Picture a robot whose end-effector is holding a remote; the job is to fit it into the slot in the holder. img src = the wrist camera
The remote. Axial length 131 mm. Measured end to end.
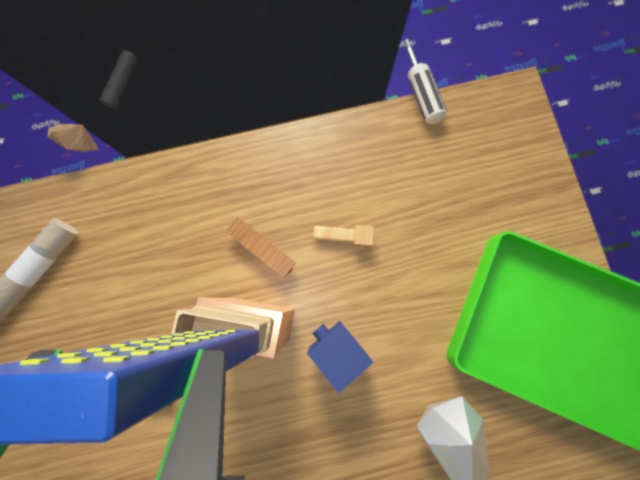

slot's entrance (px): [214, 333]
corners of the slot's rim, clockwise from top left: [179, 312], [256, 326], [251, 355], [172, 340]
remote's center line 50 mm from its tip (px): [182, 354]
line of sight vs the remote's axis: 19°
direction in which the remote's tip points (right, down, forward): [0.06, 0.18, 0.98]
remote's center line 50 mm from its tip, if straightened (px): [186, 356]
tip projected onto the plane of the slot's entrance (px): [221, 342]
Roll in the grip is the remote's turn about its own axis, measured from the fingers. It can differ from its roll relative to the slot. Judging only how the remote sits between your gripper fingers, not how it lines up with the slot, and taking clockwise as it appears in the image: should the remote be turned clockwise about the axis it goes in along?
Yes
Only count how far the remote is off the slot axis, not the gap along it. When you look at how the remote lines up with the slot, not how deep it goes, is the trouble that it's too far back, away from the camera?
No
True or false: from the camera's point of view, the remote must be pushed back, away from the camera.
True
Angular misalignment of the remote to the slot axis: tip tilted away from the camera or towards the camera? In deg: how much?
towards, 2°
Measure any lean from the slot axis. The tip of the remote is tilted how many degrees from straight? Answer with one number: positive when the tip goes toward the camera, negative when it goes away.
+2°
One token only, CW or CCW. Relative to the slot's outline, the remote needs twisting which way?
CW
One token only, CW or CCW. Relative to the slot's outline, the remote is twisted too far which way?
CCW
